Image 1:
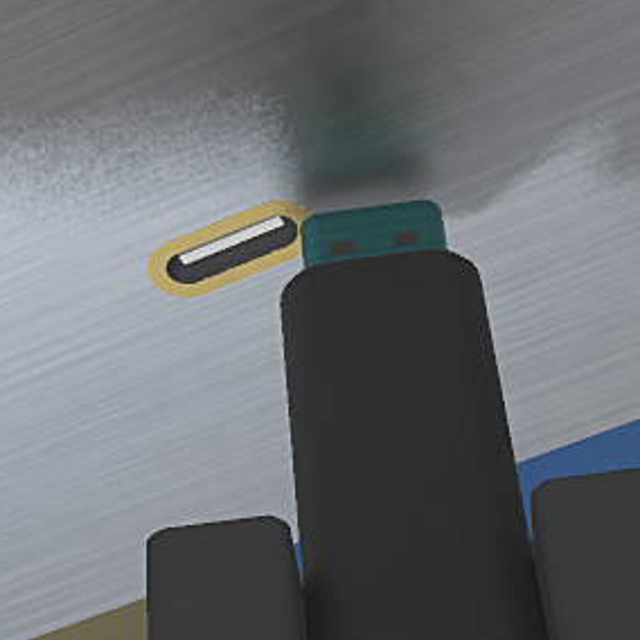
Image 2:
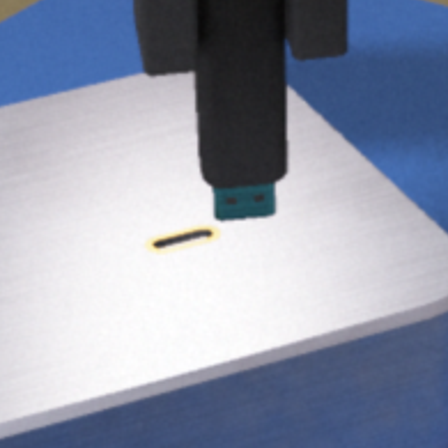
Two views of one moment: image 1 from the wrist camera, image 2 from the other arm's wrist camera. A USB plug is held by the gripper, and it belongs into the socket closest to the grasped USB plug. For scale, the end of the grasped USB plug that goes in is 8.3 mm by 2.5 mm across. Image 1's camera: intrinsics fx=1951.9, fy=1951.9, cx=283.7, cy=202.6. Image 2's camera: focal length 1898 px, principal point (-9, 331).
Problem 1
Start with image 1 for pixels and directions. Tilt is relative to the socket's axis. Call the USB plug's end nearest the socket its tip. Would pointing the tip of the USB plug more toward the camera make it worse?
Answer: Yes
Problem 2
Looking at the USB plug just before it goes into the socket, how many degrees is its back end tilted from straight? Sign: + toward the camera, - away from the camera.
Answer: -2°
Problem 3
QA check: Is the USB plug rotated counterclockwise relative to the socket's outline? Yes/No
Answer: No
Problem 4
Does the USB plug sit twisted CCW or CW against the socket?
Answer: It sits twisted 18° CW.
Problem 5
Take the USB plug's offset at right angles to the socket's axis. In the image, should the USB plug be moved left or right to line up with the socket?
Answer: Left
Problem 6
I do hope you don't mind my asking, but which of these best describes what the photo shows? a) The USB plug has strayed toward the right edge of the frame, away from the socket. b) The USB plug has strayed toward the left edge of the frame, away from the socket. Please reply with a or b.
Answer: a
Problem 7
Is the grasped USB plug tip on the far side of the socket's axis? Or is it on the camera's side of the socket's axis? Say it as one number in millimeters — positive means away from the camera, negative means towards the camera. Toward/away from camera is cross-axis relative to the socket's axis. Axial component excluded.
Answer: -2.4
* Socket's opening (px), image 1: (232, 249)
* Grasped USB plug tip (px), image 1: (370, 219)
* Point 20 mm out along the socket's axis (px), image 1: (255, 510)
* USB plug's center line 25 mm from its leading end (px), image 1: (417, 571)
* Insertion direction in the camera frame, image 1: [-0.08, -0.66, 0.75]
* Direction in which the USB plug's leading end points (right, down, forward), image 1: [-0.06, -0.68, 0.73]
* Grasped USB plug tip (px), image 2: (244, 215)
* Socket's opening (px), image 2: (182, 239)
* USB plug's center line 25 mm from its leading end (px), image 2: (238, 45)
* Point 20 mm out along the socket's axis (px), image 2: (178, 103)
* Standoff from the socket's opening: 1.5 mm
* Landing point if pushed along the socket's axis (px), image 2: (245, 225)
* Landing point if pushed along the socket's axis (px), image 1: (367, 202)
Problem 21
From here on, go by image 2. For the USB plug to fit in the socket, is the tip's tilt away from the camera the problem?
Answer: Yes
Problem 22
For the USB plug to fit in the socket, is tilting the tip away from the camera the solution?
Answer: No
